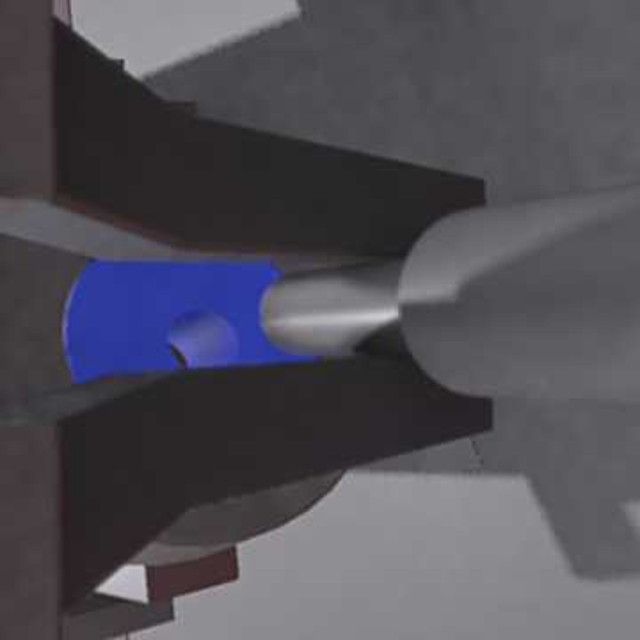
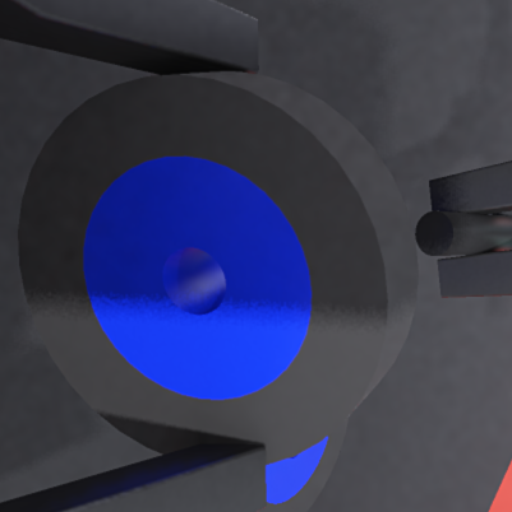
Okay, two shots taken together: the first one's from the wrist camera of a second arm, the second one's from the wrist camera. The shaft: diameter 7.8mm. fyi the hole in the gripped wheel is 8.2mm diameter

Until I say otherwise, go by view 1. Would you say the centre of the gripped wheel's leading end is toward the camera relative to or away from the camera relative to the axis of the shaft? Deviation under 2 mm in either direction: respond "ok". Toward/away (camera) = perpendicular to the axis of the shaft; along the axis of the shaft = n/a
Away

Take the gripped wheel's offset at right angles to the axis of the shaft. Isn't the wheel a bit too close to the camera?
No

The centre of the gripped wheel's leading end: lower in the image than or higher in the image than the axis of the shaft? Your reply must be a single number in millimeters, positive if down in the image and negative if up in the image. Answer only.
+3

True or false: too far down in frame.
True

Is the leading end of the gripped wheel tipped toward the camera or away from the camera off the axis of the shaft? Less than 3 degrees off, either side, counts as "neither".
Away

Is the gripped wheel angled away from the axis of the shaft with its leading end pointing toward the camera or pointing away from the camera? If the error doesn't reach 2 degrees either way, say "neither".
Away

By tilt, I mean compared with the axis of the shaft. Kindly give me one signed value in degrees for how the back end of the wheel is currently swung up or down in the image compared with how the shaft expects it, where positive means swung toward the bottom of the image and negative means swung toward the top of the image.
+17°

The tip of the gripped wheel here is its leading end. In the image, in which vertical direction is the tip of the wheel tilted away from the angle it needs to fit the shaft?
Up

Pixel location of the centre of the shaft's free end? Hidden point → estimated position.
[304, 312]

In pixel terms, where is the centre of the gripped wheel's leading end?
[204, 342]

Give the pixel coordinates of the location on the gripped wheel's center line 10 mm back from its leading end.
[156, 367]

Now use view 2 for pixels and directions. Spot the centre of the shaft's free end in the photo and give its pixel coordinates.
[434, 233]

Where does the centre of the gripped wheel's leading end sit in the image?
[246, 256]

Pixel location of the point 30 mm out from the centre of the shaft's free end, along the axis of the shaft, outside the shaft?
[311, 231]

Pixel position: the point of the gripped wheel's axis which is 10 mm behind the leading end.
[197, 279]

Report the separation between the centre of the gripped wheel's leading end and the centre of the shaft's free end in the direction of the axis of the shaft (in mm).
37 mm

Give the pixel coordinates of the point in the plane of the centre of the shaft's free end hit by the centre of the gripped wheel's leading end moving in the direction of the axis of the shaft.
[413, 252]

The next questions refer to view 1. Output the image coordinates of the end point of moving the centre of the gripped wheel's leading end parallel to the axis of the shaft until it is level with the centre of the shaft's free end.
[354, 339]

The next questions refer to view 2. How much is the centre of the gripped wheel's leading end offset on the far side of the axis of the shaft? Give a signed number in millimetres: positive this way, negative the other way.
+4

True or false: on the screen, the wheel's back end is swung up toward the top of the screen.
False

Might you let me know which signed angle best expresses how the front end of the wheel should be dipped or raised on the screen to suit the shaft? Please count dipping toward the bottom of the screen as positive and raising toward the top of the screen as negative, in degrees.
+15°
